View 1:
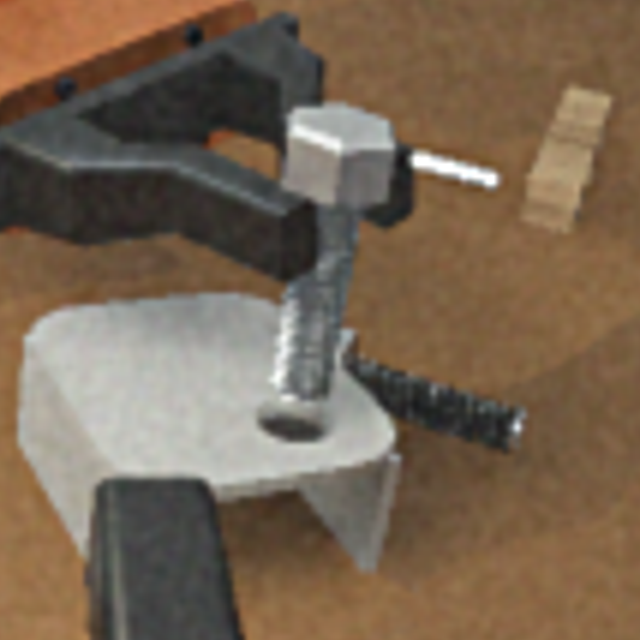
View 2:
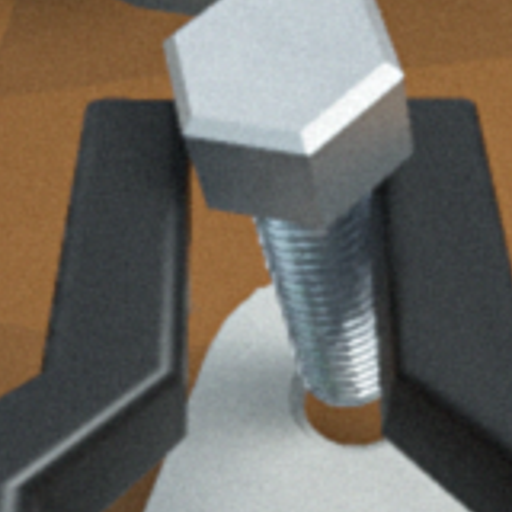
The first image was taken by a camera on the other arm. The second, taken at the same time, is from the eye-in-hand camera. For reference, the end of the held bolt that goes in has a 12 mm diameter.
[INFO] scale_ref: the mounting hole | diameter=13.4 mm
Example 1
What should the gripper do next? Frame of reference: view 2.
It's lined up and straight, so slide it straight in.
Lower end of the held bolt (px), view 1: (300, 389)
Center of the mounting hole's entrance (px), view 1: (294, 420)
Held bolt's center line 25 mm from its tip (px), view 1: (320, 273)
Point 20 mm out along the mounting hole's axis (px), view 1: (310, 330)
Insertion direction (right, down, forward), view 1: [-0.04, 0.86, 0.51]
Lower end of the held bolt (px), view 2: (349, 364)
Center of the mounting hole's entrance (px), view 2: (356, 391)
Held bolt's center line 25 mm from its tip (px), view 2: (322, 245)
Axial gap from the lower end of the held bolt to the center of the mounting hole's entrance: 7.0 mm
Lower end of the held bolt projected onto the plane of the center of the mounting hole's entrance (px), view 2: (356, 391)
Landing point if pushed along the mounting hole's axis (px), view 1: (294, 420)
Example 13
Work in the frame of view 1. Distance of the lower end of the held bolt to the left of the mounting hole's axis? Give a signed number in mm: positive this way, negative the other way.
0.0
